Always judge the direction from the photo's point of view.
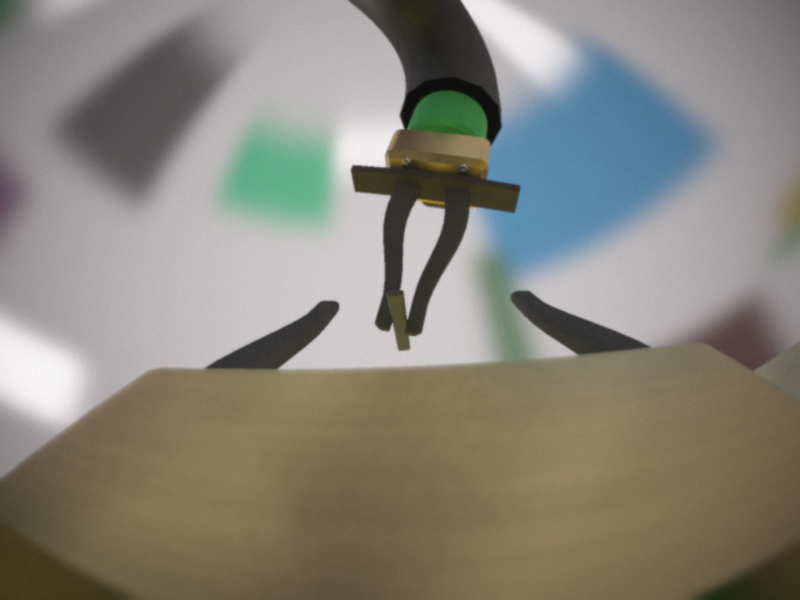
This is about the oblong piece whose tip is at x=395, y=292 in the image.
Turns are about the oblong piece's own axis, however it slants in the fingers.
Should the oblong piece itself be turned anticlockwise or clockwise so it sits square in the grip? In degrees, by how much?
clockwise, 17.6°
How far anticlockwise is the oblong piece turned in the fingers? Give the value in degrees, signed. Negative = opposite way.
17.6
